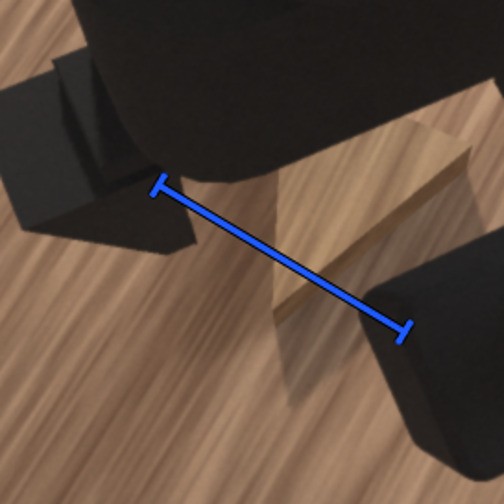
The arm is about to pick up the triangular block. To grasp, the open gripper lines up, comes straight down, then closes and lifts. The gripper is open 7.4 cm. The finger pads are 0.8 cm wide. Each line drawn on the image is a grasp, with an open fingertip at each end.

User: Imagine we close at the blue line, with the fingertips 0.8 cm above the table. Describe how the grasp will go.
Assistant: It's held firmly, and lifts cleanly.
